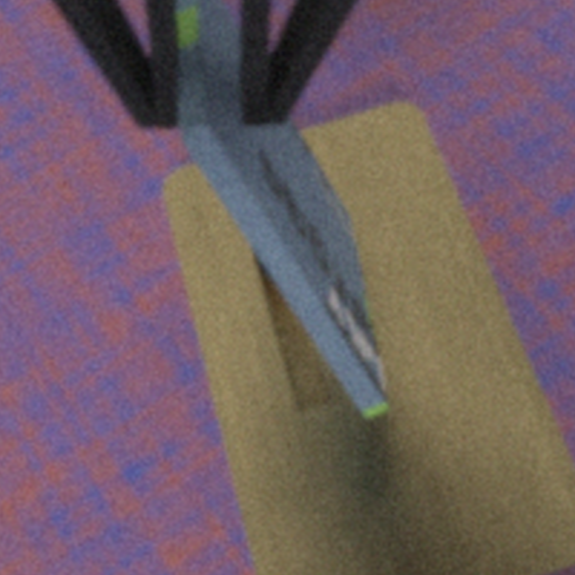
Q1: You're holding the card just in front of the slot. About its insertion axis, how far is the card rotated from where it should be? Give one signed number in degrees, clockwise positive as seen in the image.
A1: +5°
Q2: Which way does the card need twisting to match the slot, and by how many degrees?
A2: Counterclockwise, 5°
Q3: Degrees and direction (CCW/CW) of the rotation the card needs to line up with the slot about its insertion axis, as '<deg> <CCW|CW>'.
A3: 5 CCW
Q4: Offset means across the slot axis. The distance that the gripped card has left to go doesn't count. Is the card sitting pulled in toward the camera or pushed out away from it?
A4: Pulled in toward the camera, 7 mm.
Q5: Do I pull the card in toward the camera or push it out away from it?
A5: Push it out away from the camera, 7 mm.
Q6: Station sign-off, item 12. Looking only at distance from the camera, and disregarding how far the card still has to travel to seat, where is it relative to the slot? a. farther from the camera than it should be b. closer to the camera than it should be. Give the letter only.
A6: b
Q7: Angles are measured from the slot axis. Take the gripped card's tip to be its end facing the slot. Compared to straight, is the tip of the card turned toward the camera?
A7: Yes
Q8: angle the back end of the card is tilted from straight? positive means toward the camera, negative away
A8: -15°
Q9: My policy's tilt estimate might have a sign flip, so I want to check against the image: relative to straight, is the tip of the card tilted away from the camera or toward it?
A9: The tip is tilted toward the camera.
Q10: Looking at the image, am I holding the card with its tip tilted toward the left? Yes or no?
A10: No
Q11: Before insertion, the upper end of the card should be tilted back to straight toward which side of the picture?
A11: Right
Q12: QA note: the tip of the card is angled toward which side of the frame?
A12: Right
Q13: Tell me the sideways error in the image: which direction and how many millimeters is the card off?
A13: Right, 6 mm
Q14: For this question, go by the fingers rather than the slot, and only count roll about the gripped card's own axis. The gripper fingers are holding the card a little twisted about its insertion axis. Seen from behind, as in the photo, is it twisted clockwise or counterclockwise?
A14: Counterclockwise
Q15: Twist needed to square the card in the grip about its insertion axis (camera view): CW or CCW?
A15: CW
